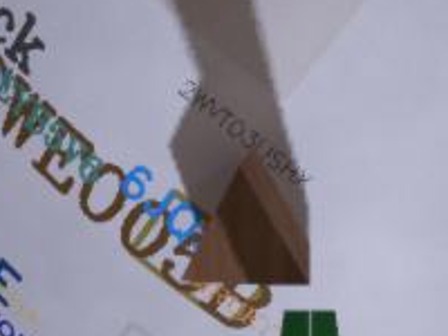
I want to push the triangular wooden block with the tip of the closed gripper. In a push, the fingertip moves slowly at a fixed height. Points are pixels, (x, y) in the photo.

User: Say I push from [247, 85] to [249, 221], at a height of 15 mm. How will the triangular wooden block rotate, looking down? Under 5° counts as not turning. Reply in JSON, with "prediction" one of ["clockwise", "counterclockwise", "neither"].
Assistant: {"prediction": "neither"}
